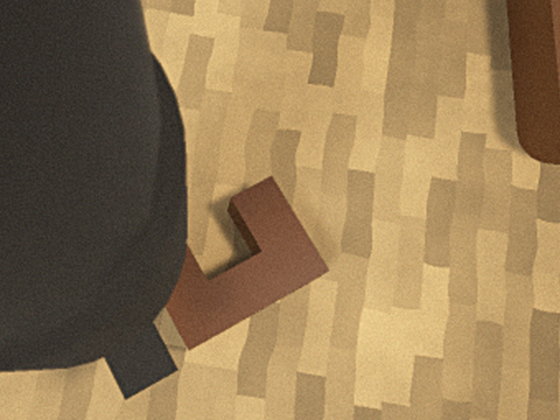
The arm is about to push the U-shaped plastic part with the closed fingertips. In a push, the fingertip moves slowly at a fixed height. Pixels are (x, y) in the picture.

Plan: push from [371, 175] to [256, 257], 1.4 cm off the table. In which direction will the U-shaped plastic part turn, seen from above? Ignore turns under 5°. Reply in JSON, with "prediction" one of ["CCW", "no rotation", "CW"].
{"prediction": "no rotation"}
